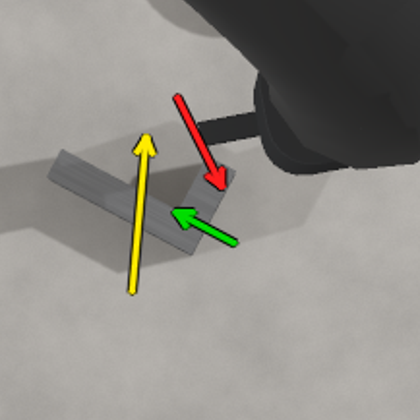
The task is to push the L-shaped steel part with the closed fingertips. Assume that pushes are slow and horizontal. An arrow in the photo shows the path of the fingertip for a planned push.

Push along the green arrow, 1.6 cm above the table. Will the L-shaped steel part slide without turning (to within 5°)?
Yes
